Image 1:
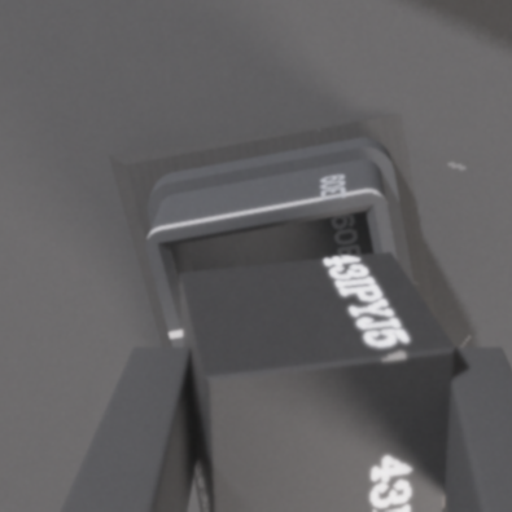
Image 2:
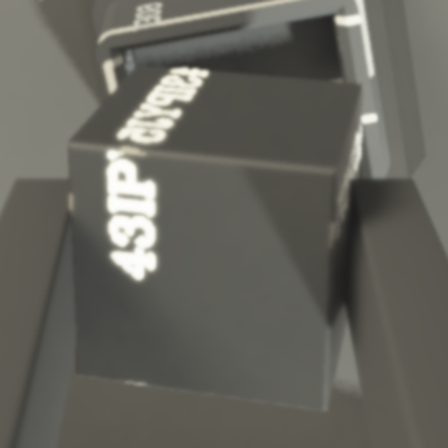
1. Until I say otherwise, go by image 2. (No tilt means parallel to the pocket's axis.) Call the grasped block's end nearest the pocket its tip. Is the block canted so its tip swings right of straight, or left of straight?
Right

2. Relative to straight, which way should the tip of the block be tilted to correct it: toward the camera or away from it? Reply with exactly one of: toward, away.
toward

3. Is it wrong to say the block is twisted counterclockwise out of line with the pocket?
Yes

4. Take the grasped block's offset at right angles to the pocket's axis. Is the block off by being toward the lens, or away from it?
Away from the lens, 1 mm.

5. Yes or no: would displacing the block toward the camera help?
Yes

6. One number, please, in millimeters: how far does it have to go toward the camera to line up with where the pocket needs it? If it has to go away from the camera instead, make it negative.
+1 mm
